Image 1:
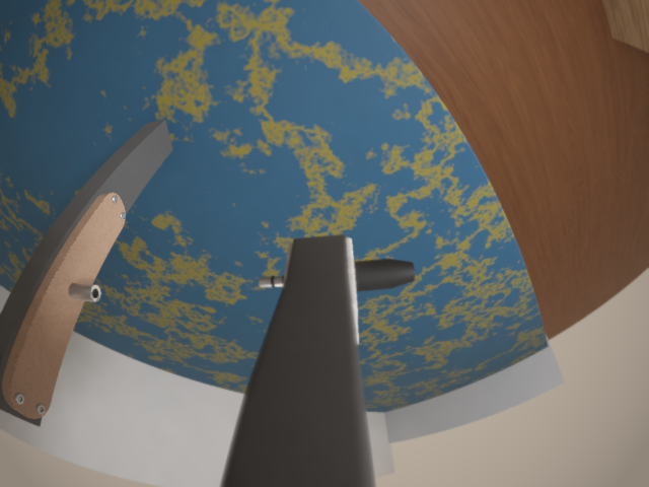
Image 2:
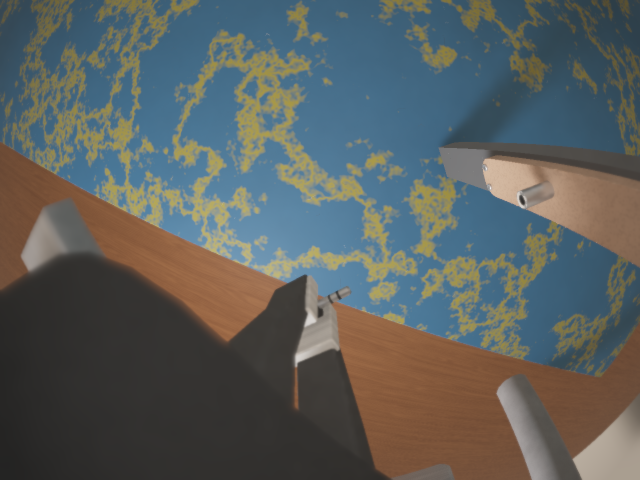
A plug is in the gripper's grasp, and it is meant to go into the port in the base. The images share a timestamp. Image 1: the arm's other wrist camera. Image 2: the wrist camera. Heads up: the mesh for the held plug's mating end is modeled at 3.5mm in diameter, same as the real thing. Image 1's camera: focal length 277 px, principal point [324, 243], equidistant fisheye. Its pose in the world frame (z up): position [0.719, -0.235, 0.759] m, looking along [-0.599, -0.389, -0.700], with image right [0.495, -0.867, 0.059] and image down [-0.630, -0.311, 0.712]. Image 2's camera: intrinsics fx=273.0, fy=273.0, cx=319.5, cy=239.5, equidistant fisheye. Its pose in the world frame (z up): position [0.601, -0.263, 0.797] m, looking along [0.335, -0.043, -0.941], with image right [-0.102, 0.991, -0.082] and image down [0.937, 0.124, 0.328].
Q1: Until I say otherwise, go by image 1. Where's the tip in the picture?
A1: [259, 282]

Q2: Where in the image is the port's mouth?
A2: [95, 293]

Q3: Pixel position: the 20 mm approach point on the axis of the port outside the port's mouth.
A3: [130, 296]

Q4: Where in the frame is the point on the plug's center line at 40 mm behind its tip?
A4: [390, 273]

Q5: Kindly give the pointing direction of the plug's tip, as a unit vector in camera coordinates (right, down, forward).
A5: [-0.99, 0.08, 0.09]

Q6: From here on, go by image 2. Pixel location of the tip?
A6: [349, 289]

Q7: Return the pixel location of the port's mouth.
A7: [522, 200]

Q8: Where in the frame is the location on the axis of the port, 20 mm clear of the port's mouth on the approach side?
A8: [480, 216]

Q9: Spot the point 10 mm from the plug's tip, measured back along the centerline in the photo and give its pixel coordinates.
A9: [326, 301]

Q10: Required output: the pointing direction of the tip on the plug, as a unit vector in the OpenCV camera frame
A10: [0.86, -0.48, -0.17]

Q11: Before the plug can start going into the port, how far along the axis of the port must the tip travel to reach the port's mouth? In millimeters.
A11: 74.6 mm

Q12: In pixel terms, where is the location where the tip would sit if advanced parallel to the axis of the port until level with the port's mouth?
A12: [525, 225]

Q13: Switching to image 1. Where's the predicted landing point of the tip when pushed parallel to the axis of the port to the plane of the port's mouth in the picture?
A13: [82, 277]

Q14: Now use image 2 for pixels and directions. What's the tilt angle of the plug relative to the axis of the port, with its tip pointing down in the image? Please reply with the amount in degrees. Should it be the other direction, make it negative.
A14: -10

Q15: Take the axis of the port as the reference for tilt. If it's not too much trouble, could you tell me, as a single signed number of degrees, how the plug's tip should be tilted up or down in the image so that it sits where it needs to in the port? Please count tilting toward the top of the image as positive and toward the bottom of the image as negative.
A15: -10°

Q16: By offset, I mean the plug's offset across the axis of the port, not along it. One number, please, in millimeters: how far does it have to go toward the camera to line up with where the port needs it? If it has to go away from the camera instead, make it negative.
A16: +4.6 mm

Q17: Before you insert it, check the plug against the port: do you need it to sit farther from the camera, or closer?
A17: Closer

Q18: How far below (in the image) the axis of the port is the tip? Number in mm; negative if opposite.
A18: +9.4

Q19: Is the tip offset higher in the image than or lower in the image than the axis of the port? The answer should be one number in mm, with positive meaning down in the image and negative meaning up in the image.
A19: +9.4

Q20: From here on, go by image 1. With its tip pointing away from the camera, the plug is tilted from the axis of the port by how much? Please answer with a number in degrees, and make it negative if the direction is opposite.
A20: +9

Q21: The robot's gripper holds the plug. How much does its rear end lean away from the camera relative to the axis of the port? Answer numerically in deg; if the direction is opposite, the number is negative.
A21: -9
